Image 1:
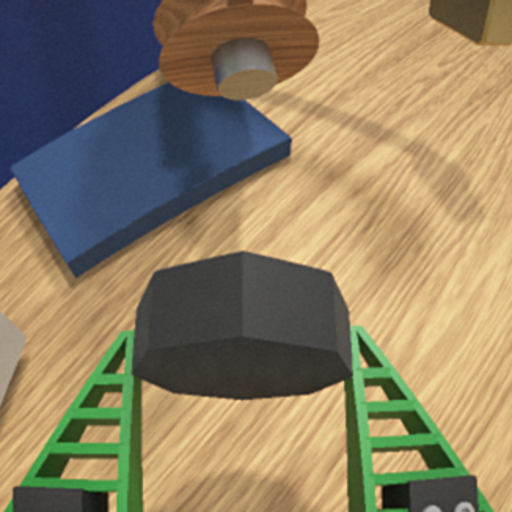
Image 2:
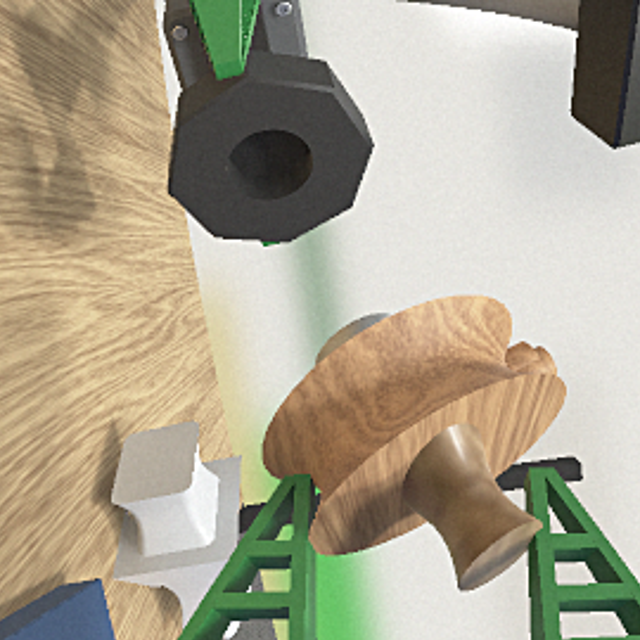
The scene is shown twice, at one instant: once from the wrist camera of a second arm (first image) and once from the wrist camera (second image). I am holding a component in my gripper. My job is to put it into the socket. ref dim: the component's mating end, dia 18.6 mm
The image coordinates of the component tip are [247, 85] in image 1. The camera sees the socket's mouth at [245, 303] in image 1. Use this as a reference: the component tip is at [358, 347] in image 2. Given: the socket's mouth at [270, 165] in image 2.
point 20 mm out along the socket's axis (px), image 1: [245, 234]
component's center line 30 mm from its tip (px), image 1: [230, 15]
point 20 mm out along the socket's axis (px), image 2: [276, 210]
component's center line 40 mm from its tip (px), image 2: [480, 530]
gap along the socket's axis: 69 mm
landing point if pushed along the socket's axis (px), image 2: [312, 154]
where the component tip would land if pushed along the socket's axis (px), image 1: [249, 283]
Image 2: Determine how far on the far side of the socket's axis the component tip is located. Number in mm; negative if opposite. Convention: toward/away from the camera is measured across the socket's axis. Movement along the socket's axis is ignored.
-1
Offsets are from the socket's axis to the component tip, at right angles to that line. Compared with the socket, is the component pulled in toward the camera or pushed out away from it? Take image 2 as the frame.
Pulled in
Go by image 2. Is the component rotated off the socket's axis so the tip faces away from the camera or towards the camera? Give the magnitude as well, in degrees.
towards, 11°
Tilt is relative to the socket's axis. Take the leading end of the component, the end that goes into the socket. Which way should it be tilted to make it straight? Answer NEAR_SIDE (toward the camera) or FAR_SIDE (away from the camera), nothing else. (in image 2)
FAR_SIDE
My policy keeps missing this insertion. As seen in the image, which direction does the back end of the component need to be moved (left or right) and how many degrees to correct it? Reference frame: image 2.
Left, 19 degrees
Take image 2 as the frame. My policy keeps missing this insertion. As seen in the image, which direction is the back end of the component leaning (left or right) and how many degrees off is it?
Right, 19 degrees
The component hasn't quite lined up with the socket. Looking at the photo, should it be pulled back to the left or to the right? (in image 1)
It should be pulled back to the left.
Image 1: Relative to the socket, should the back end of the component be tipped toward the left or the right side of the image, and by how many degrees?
Toward the right side, 10 degrees
